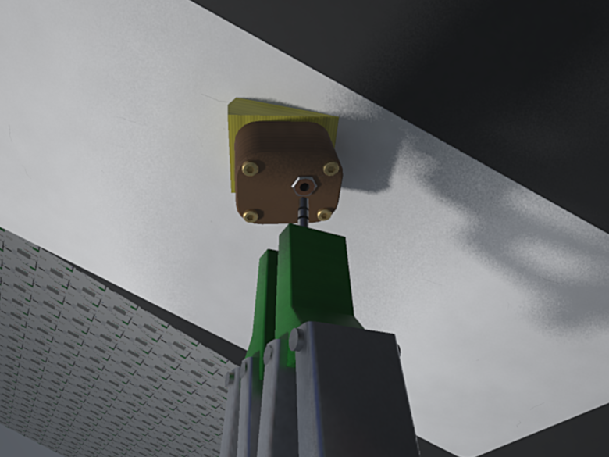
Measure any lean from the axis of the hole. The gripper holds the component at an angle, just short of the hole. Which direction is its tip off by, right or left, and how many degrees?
Right, 11 degrees
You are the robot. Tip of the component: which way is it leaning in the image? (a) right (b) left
a
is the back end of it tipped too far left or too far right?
left
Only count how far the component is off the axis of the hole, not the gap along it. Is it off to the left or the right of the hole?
left
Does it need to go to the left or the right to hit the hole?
right
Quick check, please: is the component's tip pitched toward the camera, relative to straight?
Yes
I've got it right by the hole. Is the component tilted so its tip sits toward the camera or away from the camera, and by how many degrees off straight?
Tip toward the camera, 17°
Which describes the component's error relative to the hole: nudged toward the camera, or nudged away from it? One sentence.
It's nudged toward the camera.
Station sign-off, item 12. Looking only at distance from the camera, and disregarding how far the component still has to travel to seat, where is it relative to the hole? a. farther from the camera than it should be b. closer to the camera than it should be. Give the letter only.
b
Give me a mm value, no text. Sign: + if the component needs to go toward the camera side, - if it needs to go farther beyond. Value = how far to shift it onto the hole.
-4.0
